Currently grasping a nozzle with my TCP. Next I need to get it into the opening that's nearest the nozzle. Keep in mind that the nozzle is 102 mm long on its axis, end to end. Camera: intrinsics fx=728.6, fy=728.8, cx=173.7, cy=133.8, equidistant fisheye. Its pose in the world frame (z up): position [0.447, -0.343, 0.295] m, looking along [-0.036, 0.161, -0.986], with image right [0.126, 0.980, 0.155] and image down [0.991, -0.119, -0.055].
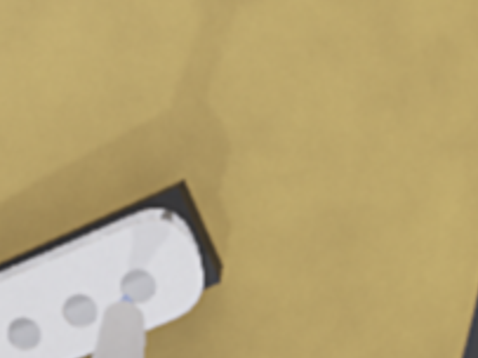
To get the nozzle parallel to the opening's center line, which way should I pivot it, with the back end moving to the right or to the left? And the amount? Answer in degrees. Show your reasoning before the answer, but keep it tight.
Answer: Tip at (126,297)
50 mm back along its center line: (120,342)
If it were straight, that would be at (113,341)
The difference has a component of 6.6 px to the right
At about 3.79 px/mm, that's 6.6 / 3.79 = 1.7 mm
Its back end leans asin(1.7 / 50) = 2° that way, so its tip points to the left
Final answer: 2 degrees left
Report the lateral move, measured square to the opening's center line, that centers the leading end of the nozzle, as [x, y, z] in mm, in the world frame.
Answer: [-2.2, 4.0, 0.8]
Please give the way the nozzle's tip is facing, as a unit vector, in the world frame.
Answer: [-0.06, 0.13, -0.99]
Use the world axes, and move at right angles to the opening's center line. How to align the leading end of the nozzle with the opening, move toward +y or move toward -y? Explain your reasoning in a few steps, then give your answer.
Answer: Move to the right ≈ 3.8 mm, along [0.13, 0.98, 0.16]
Move toward the bottom of the picture ≈ -2.7 mm, along [0.99, -0.12, -0.07]
y: 3.8 × 0.98 + -2.7 × -0.12 = 4.0 mm
Final answer: +y
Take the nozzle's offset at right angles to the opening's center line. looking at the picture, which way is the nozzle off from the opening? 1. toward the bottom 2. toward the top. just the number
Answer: 1
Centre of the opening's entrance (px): (138,286)
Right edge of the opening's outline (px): (156,286)
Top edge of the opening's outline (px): (137,268)
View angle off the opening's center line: 13 degrees
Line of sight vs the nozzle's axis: 14 degrees
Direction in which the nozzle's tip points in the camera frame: [-0.03, -0.02, 1.00]
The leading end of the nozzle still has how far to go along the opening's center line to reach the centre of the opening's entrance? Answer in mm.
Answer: Hard to tell when looking along the axis: about 0 to 8 mm. A look from the side would help.
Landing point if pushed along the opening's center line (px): (126,294)
